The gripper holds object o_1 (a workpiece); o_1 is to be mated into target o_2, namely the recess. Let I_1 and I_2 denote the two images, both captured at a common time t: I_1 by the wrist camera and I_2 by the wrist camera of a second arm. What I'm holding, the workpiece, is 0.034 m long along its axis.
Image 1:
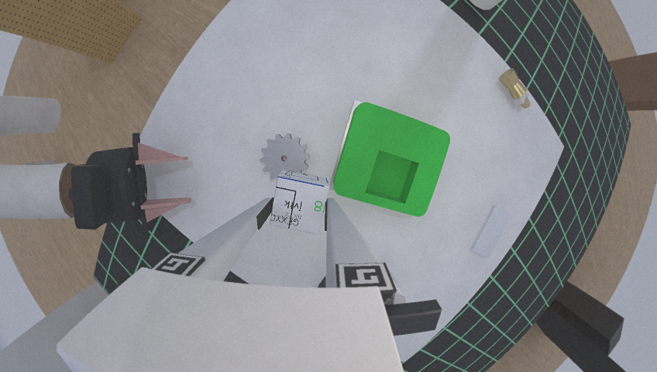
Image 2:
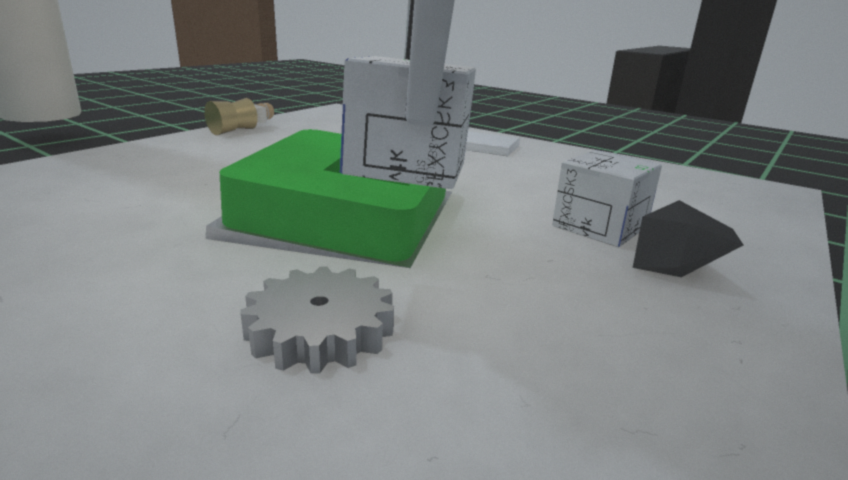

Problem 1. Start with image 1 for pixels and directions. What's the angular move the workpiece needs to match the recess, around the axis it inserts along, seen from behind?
3 degrees clockwise
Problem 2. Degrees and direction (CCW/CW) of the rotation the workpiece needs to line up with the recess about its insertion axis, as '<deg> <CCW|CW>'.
3 CW
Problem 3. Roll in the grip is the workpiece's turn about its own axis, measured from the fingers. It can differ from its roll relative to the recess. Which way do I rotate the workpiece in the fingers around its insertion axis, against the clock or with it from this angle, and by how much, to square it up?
Against the clock, 13°
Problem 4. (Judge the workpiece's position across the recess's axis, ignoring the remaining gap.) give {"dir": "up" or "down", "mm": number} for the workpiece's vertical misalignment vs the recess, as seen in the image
{"dir": "down", "mm": 9.2}
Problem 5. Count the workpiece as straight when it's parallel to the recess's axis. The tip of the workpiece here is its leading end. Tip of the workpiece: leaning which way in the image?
Left
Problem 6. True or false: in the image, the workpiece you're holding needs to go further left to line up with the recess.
False
